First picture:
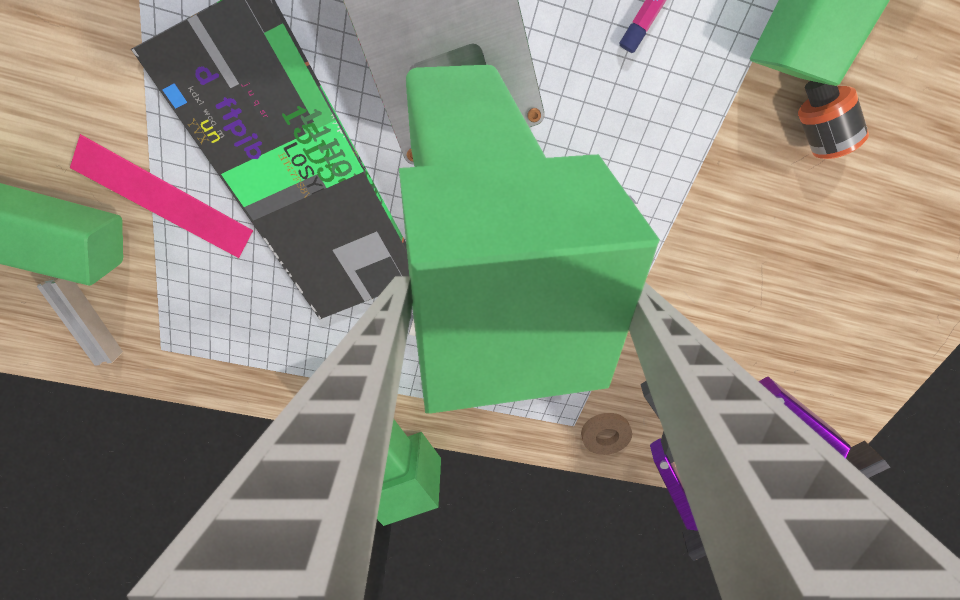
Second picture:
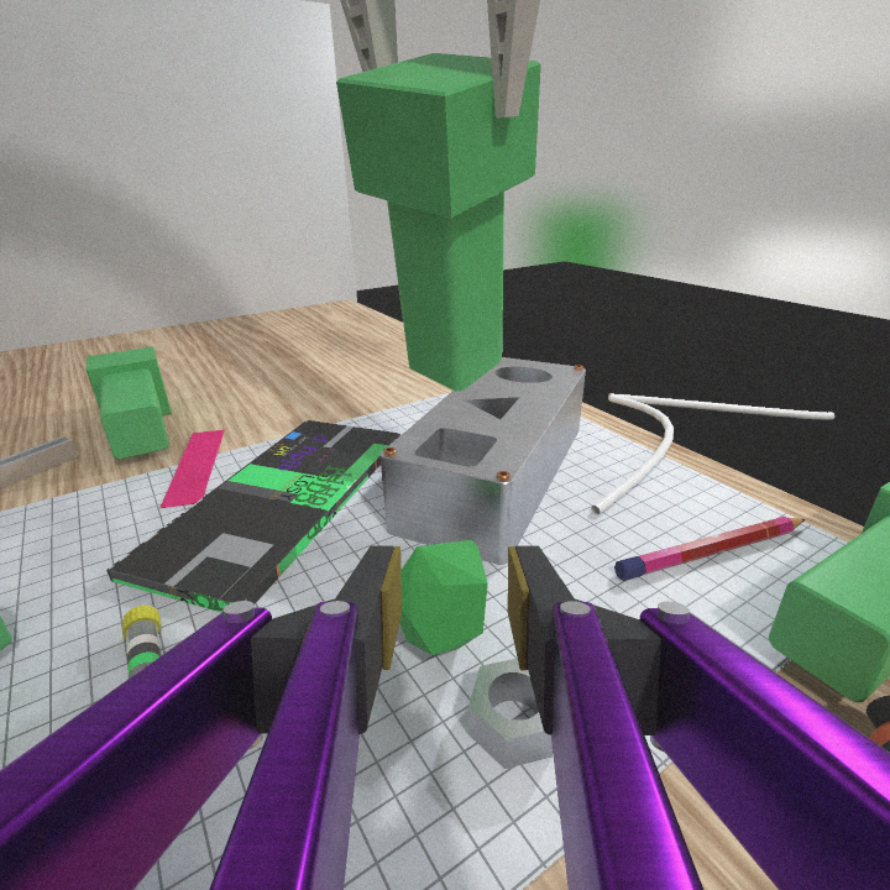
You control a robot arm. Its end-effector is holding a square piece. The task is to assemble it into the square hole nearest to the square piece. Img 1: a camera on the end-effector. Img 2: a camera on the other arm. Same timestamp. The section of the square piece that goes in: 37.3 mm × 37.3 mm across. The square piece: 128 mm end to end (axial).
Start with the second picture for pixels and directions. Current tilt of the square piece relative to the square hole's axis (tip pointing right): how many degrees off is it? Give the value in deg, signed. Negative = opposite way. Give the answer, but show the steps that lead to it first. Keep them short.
Tip at [455, 363]
50 mm back along its center line: [450, 274]
If it were straight, that would be at [454, 264]
The difference has a component of 4.3 px left
At about 2.13 px/mm, that's 4.3 / 2.13 = 2.0 mm
Its back end leans asin(2.0 / 50) = 2° that way, so its tip points right
So: +2
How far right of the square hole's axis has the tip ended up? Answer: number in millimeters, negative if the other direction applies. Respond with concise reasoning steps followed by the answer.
Tip at [455, 363], square hole at [456, 446]
Gap along the axis ≈ 48.9 mm
Pushed straight in, it lands at [456, 446]
Its miss has a component of 0.1 px left
Scale that way ≈ 1.76 px/mm
Offset = 0.1 / 1.76 = 0.1 mm
So: -0.1
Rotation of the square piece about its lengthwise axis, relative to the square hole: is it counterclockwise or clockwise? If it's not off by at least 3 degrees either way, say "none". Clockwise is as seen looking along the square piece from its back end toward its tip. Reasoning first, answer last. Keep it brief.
Across its tip, its midline runs from [430, 352] to [481, 376]
Matched to the square hole, that would run from [425, 357] to [486, 370]
So it's rolled about 17° clockwise
So: clockwise
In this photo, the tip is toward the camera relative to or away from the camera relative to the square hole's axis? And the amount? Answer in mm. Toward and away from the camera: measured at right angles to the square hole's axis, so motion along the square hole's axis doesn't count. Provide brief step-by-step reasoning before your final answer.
Tip at [455, 363], square hole at [456, 446]
Gap along the axis ≈ 48.9 mm
Pushed straight in, it lands at [456, 446]
Its miss has a component of 0.2 px toward the camera
Scale that way ≈ 0.82 px/mm
Offset = 0.2 / 0.82 = 0.2 mm
So: toward, 0.2 mm
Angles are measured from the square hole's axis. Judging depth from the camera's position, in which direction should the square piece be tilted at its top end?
Away from the camera's position
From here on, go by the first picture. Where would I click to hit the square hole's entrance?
[454, 93]
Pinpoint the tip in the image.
[452, 111]
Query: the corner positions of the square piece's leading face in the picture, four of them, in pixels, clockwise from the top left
[407, 69], [495, 66], [492, 147], [413, 153]
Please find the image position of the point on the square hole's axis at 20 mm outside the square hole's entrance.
[454, 100]
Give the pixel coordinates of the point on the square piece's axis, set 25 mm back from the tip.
[462, 139]
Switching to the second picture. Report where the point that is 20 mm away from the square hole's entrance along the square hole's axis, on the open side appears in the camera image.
[456, 413]
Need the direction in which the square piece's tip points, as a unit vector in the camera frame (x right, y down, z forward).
[0.06, 0.72, 0.70]
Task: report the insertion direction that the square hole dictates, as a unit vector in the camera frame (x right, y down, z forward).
[0.02, 0.88, 0.47]
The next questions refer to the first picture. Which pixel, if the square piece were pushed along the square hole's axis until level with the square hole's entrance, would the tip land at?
[455, 94]
